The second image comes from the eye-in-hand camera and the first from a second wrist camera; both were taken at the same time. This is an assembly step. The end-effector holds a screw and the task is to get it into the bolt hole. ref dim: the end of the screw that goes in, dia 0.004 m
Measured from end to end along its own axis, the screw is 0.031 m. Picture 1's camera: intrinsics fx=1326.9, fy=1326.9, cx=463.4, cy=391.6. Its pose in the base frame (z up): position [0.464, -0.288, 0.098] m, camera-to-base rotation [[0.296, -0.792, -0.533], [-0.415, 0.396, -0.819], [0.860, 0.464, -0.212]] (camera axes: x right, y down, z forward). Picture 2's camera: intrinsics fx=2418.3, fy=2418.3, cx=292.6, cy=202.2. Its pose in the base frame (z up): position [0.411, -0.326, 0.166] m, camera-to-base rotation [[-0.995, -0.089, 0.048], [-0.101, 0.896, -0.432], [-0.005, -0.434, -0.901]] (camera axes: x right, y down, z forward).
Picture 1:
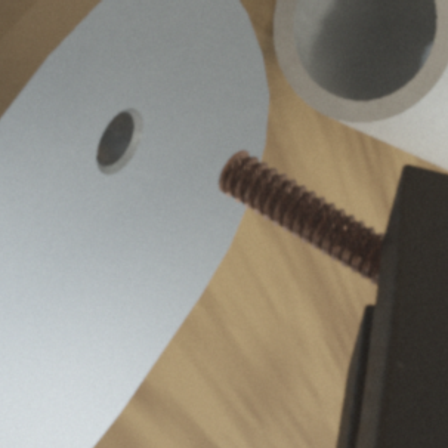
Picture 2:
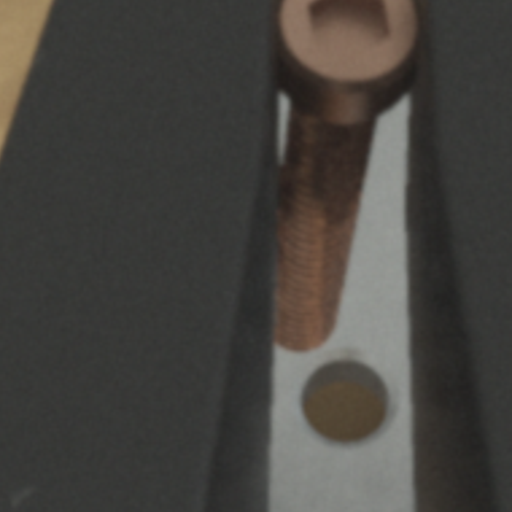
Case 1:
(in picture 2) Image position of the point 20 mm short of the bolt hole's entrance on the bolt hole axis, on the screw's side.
(351, 246)

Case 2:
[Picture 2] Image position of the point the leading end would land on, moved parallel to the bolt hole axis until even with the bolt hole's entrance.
(299, 394)

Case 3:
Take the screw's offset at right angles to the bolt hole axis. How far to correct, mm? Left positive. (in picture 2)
-2.5 mm

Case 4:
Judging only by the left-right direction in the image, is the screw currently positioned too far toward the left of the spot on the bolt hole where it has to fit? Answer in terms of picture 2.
Yes

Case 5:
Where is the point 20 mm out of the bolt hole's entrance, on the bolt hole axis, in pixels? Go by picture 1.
(322, 248)

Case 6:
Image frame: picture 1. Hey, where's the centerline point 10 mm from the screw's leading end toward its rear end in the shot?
(334, 232)

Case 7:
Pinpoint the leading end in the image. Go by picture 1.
(231, 170)

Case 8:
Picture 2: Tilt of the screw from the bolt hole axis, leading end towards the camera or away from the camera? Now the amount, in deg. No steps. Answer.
0°

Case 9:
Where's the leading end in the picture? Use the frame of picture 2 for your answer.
(298, 319)

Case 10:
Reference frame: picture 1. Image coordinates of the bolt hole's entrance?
(120, 141)

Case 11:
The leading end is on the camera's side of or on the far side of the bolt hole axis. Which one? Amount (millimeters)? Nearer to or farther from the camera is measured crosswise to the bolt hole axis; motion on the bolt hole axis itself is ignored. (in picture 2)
0.1 mm to the far side

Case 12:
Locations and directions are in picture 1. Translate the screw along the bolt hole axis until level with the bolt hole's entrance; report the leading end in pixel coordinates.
(124, 114)

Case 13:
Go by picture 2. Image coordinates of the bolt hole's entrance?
(345, 397)

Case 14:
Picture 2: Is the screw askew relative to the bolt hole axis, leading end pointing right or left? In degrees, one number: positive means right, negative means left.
-4

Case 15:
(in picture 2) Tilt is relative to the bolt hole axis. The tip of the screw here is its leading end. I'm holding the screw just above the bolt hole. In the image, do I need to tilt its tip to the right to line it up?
Yes

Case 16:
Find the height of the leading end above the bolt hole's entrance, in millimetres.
10.7

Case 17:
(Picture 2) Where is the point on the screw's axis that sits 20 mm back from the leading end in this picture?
(327, 146)

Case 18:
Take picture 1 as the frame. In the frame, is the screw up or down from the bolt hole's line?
It's up from the line in the frame.
